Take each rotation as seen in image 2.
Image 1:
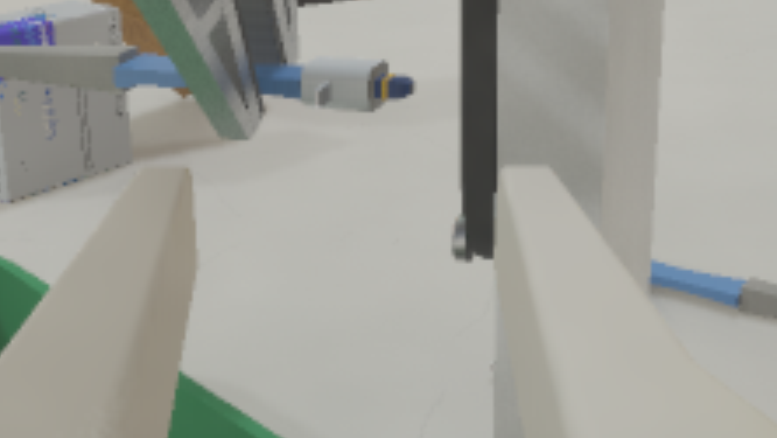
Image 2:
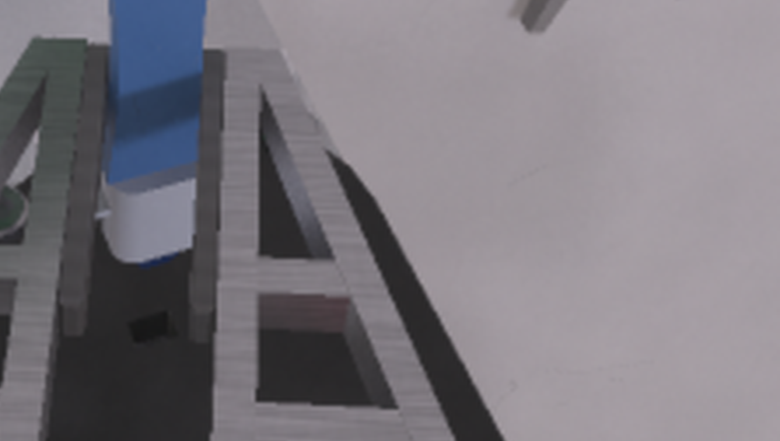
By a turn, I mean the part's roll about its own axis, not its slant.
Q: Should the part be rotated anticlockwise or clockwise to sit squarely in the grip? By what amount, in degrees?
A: clockwise, 22°
